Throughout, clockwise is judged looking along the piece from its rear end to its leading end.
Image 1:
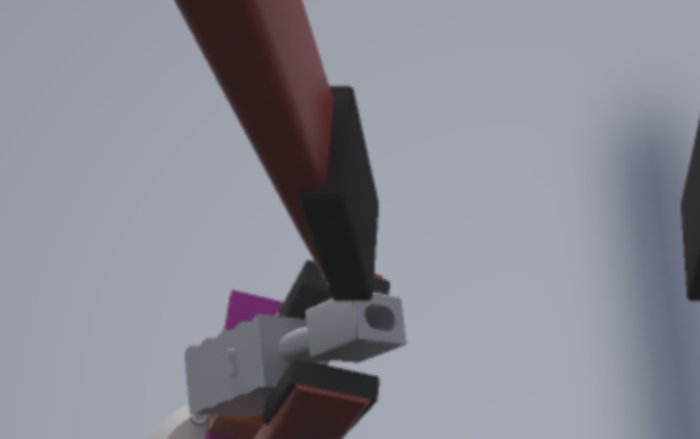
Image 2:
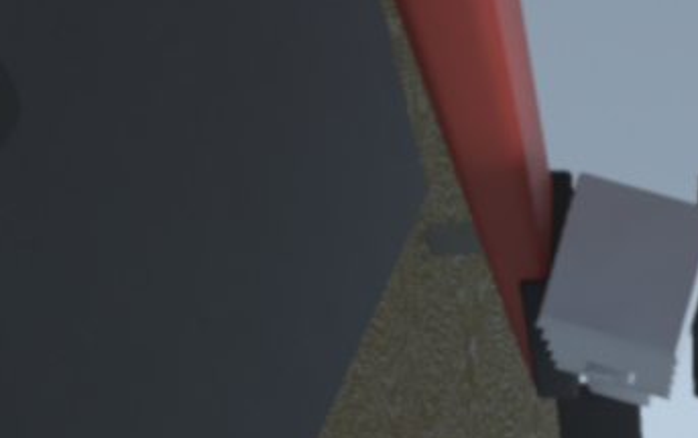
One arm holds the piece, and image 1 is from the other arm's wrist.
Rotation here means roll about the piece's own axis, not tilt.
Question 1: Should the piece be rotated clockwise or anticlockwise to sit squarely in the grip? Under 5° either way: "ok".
anticlockwise
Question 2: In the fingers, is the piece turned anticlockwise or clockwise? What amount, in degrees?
16° clockwise
